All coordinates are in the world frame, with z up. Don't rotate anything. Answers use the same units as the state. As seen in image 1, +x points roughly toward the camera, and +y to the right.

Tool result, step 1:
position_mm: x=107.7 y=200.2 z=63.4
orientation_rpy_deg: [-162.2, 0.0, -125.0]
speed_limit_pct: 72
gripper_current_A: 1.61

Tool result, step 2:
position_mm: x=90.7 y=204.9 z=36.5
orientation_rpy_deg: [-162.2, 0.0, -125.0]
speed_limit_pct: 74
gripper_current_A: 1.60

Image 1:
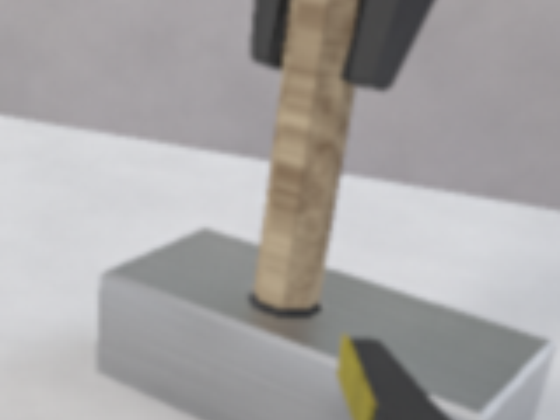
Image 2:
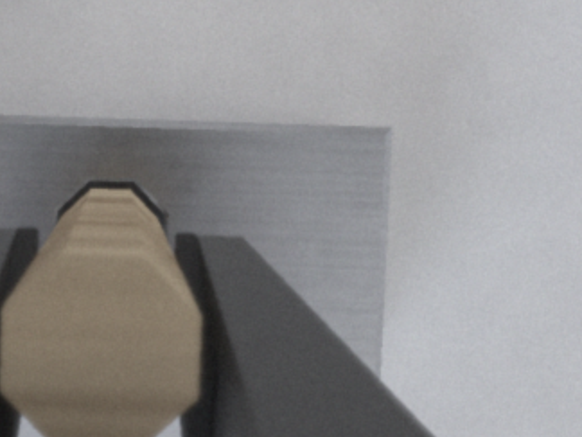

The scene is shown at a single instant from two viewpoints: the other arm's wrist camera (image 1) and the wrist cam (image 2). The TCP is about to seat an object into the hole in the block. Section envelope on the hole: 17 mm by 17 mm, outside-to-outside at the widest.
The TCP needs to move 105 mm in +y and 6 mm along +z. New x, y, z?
x=90.7 y=309.9 z=42.5
